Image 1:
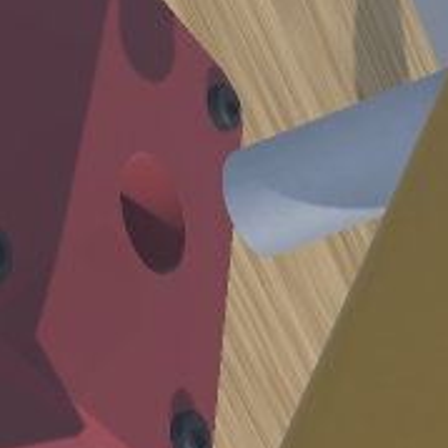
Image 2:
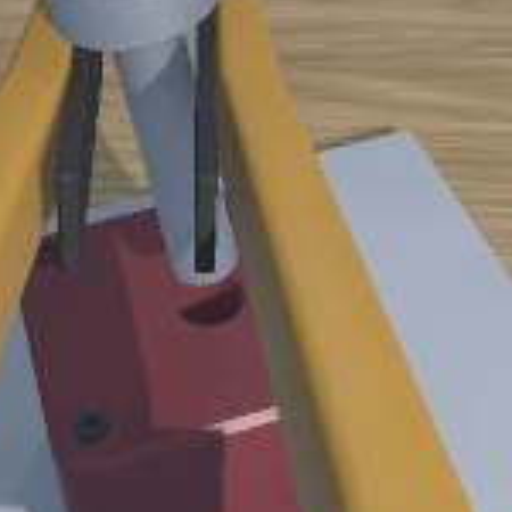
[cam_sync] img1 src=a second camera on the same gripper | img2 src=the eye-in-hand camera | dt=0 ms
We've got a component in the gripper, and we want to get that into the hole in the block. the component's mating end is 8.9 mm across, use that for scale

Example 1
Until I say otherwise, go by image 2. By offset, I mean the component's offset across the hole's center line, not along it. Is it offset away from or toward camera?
Toward
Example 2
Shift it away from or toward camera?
Away
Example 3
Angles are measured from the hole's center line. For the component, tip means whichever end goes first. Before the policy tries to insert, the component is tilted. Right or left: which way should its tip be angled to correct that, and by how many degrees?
Left, 6 degrees
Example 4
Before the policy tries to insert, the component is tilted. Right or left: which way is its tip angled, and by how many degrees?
Right, 6 degrees
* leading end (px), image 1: x=254, y=203
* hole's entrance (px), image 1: x=153, y=213
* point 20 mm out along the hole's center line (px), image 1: x=379, y=150
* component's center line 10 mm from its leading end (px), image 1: x=363, y=161
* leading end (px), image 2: x=205, y=260
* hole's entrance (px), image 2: x=209, y=298
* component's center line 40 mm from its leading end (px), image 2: x=142, y=18
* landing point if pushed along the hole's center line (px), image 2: x=210, y=310
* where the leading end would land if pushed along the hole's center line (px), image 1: x=147, y=232
